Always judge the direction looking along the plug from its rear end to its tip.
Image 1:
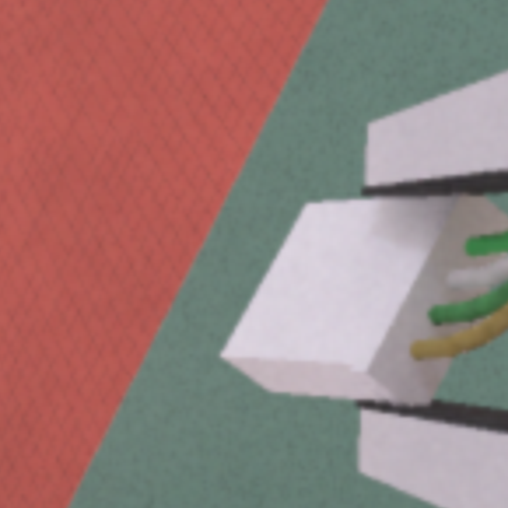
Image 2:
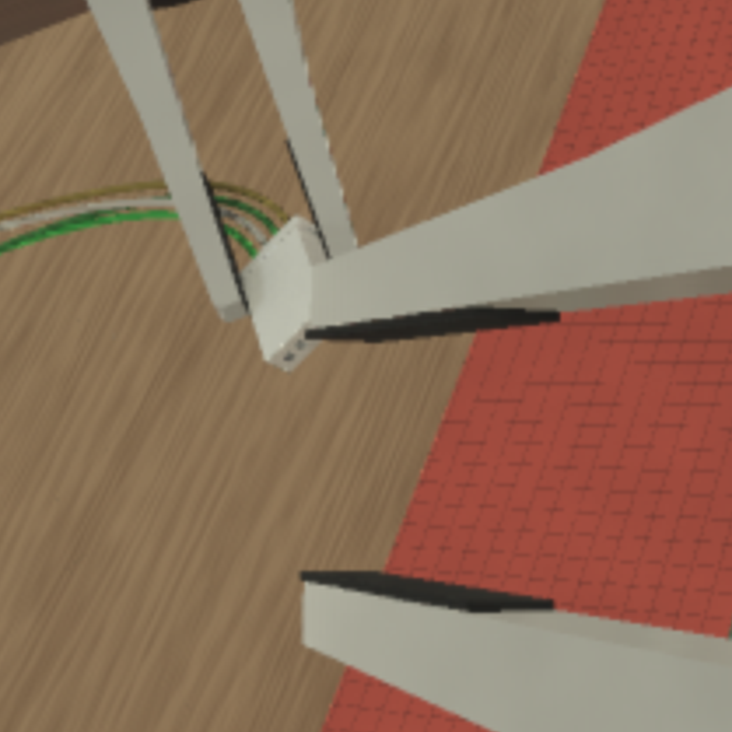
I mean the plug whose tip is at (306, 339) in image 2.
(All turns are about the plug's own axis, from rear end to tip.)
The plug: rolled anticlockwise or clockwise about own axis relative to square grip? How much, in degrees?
clockwise, 32 degrees
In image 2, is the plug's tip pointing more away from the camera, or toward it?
toward
